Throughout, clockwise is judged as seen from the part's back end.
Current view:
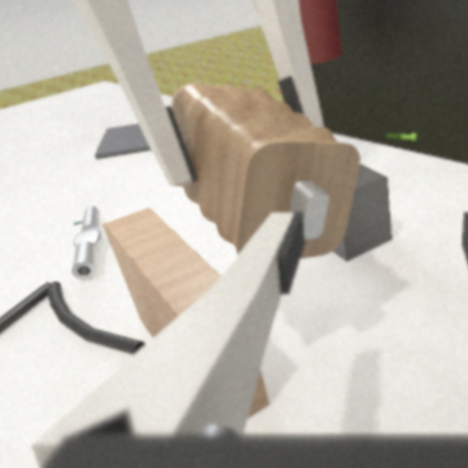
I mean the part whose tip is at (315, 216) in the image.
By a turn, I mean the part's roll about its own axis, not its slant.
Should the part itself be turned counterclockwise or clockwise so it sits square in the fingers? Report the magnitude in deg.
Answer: 17° clockwise
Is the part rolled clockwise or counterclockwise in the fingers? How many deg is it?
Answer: 17° counterclockwise
